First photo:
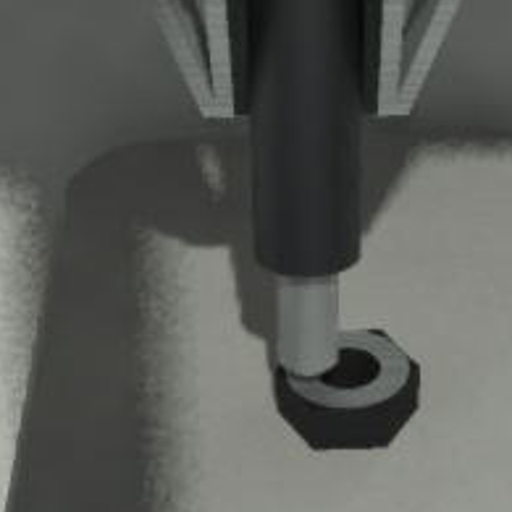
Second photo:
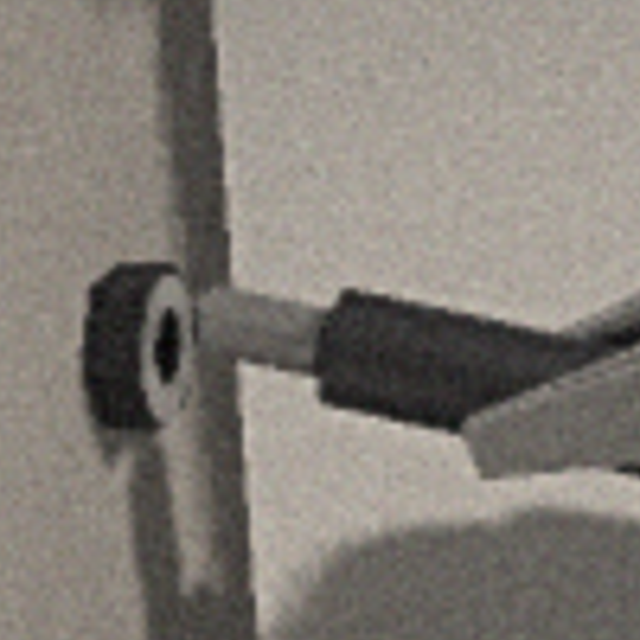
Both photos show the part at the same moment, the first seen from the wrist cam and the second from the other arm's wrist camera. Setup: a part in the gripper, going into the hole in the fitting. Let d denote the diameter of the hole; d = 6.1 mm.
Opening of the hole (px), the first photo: (347, 368)
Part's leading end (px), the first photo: (308, 365)
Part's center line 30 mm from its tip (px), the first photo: (304, 38)
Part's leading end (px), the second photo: (200, 317)
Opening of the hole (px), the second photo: (167, 347)
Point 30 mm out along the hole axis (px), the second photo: (553, 366)
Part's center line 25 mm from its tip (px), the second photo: (512, 385)
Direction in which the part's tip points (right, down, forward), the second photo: [-0.95, -0.23, 0.19]
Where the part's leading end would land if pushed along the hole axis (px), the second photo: (181, 316)
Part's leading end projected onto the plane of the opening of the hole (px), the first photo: (309, 379)
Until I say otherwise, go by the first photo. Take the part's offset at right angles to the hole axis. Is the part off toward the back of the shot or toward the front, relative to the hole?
Toward the front
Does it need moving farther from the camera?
Yes.
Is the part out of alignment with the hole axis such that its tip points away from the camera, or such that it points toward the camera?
Toward
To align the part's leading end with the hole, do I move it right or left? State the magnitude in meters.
Right, 0.0035 m
